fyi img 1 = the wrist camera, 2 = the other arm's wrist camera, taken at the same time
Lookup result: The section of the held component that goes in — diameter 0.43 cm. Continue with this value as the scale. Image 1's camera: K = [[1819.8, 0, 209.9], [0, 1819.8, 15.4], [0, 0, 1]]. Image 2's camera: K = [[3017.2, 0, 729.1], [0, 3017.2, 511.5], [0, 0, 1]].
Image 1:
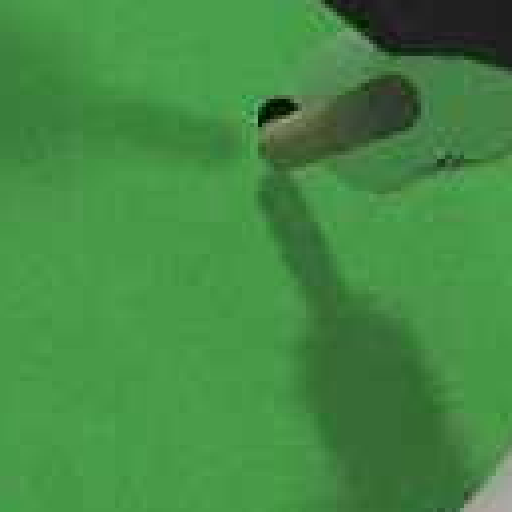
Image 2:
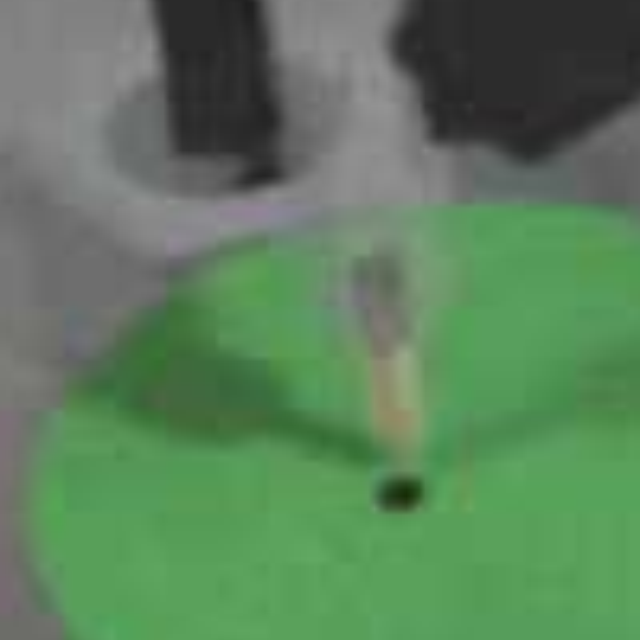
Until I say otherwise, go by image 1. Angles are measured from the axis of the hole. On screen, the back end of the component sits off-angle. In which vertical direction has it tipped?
Down
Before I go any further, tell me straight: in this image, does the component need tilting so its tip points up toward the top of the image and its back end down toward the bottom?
No
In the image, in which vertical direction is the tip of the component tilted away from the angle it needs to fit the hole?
Up
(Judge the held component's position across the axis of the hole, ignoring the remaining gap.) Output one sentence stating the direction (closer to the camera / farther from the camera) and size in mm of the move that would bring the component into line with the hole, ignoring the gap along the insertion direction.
Move it 3.3 mm farther from the camera.
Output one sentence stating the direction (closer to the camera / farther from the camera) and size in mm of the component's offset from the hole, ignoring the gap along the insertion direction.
The component is 3.3 mm closer to the camera.
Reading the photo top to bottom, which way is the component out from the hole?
Toward the bottom
